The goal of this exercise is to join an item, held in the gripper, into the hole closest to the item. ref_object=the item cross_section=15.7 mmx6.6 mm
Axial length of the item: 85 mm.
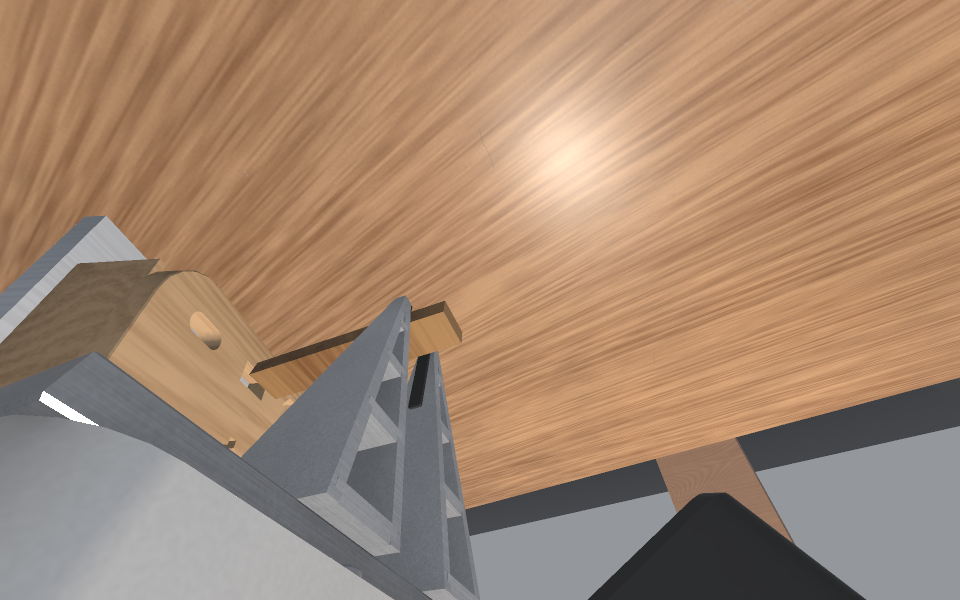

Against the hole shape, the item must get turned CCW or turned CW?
CCW

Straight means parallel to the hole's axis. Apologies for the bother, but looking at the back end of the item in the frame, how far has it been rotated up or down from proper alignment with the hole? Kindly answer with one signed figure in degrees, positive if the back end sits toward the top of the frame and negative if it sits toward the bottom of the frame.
+11°

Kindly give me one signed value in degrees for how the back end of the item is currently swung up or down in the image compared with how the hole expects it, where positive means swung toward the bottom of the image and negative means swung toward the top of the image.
-11°

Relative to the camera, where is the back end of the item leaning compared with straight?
Toward the camera

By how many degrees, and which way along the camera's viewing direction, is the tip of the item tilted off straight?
18° away from the camera
